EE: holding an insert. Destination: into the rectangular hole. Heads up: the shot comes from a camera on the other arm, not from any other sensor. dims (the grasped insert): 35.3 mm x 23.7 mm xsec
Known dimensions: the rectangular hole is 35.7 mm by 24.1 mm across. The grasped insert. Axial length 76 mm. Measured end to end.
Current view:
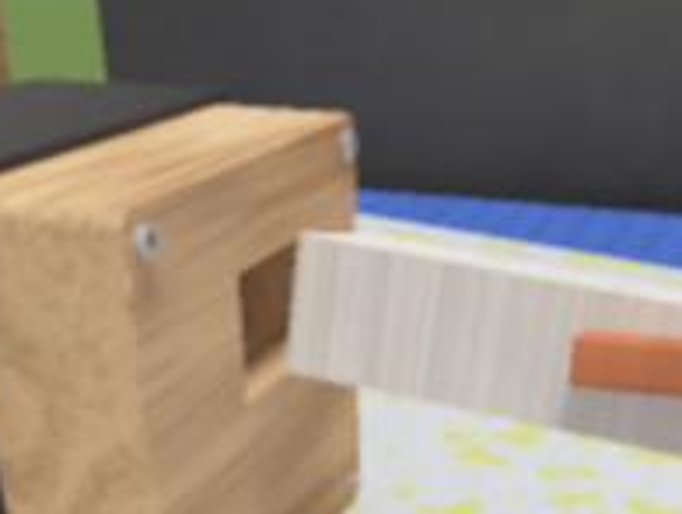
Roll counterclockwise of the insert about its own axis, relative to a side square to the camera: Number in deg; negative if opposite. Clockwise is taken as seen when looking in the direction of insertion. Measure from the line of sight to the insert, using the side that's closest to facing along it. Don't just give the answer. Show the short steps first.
Across its tip, its midline runs from (325, 361) to (340, 233)
Square to the camera, that would run from (322, 362) to (343, 234)
So it's rolled about 7° counterclockwise
So: 7

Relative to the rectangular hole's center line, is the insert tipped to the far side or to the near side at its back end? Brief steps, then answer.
If it were straight, the insert would be seen about 69° from end-on
It's seen about 67° from end-on
Its back end leans 69 - 67 = 2° to the near side, so its tip points to the far side
So: near side

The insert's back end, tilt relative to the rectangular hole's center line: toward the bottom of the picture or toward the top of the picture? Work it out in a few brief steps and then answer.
Tip at (332, 299)
30 mm back along its center line: (481, 328)
If it were straight, that would be at (484, 315)
The difference has a component of 13.7 px toward the bottom of the picture
At about 5.65 px/mm, that's 13.7 / 5.65 = 2.4 mm
Its back end leans asin(2.4 / 30) = 5° that way, so its tip points toward the top of the picture
So: down

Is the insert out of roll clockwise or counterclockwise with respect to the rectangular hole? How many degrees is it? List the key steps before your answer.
Across its tip, its midline runs from (325, 361) to (340, 233)
Matched to the rectangular hole, that would run from (331, 359) to (334, 235)
So it's rolled about 13° clockwise
So: clockwise, 13 deg
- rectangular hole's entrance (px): (281, 313)
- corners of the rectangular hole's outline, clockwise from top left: (236, 274), (312, 228), (317, 346), (246, 404)
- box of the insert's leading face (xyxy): [285, 233, 375, 370]
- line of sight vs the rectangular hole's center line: 67 deg
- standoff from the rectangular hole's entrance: 11.1 mm
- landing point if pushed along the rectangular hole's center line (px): (279, 293)
